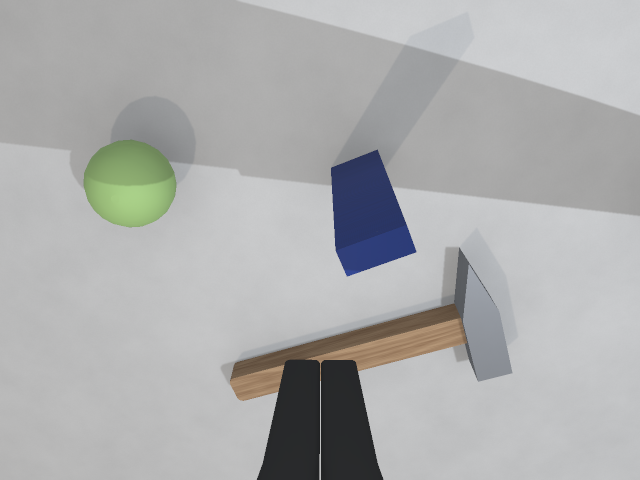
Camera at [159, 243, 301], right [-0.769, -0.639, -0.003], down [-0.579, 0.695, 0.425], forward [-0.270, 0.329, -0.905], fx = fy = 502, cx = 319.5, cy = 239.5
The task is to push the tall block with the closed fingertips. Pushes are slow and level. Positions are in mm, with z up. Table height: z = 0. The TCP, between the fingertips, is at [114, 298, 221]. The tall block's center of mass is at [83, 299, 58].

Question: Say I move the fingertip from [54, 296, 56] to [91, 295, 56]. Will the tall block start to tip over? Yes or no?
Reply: Yes
